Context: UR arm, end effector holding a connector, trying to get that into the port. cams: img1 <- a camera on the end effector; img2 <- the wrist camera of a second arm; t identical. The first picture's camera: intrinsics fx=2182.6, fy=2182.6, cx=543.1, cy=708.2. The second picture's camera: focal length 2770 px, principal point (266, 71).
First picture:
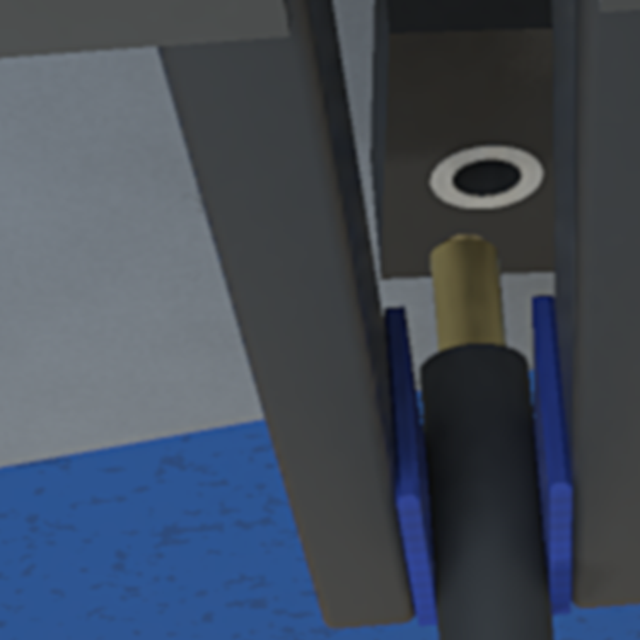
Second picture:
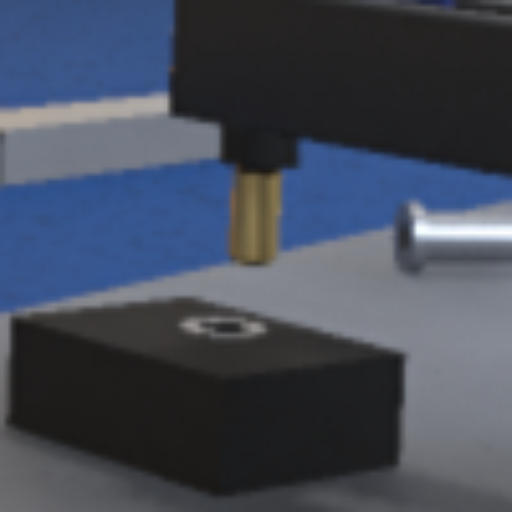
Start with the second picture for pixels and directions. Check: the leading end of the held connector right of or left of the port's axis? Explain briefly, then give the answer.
Leading end at (251, 263), port at (223, 327)
Gap along the axis ≈ 7.1 mm
Pushed straight in, it lands at (248, 327)
Its miss has a component of 24.5 px right
Scale that way ≈ 9.12 px/mm
Offset = 24.5 / 9.12 = 2.7 mm
Final answer: Right
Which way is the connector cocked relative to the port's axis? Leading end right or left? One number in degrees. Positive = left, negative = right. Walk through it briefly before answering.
Leading end at (251, 263)
10 mm back along its center line: (258, 173)
If it were straight, that would be at (256, 173)
The difference has a component of 1.7 px right
At about 9.16 px/mm, that's 1.7 / 9.16 = 0.2 mm
Its back end leans asin(0.2 / 10) = 1° that way, so its leading end points left
Final answer: 1
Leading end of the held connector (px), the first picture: (464, 247)
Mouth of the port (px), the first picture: (486, 177)
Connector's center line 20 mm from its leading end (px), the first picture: (482, 473)
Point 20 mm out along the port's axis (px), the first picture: (509, 397)
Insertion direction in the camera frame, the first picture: [-0.10, -0.95, 0.31]
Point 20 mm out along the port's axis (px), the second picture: (232, 146)
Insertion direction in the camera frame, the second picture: [-0.05, 0.99, 0.10]
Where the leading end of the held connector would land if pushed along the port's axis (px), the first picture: (456, 171)
